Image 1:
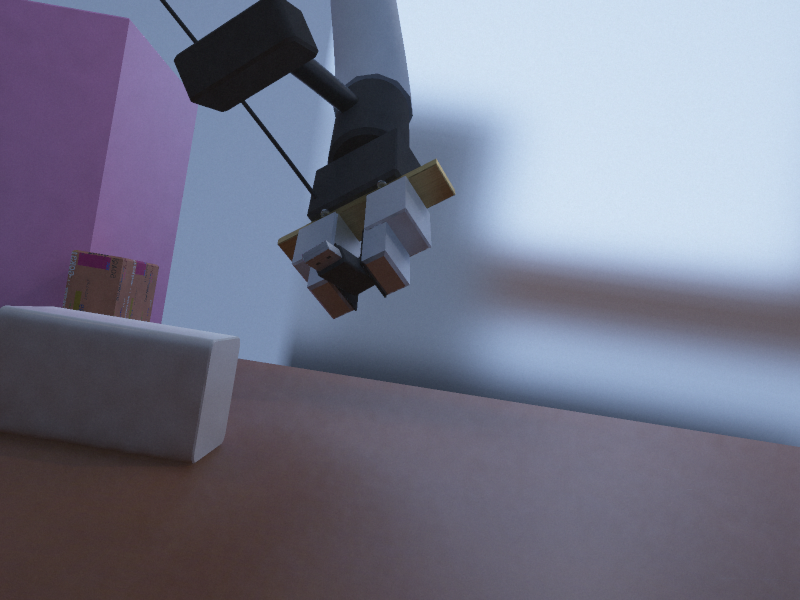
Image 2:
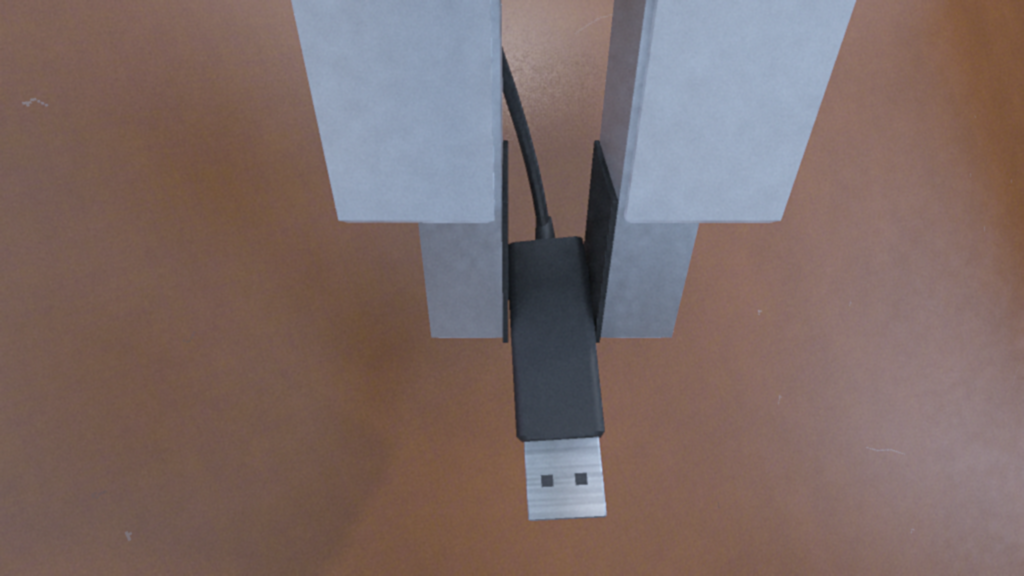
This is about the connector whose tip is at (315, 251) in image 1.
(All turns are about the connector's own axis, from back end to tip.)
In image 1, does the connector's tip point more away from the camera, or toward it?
toward
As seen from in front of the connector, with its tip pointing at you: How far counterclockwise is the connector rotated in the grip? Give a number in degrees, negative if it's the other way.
7
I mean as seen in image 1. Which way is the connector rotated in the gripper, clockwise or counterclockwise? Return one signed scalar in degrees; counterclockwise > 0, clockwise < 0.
7
